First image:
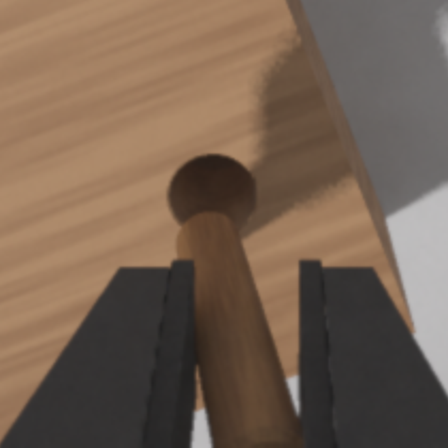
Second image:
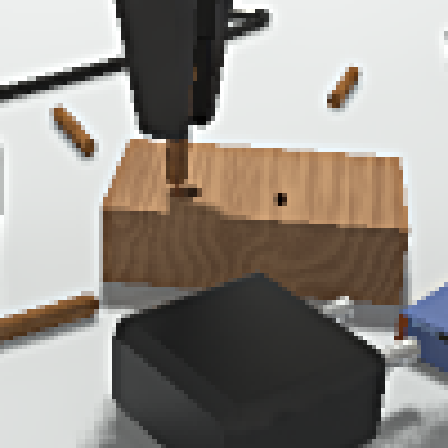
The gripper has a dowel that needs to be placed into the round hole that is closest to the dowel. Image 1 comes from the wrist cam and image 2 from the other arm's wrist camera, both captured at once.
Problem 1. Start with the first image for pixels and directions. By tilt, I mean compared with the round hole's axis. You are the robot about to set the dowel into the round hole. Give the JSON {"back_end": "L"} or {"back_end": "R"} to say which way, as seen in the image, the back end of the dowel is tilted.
{"back_end": "R"}
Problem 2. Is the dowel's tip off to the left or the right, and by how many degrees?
The left, 7°
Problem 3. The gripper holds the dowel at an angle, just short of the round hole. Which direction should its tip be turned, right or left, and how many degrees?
Right, 7 degrees
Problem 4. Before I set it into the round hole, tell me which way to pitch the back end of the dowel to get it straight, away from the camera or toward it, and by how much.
Away from the camera by 7°
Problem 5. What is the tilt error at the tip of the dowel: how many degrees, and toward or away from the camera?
7° away from the camera
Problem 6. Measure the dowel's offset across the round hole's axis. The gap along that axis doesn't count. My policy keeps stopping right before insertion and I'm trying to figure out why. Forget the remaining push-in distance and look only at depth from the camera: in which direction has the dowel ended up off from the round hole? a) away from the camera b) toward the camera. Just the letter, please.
a
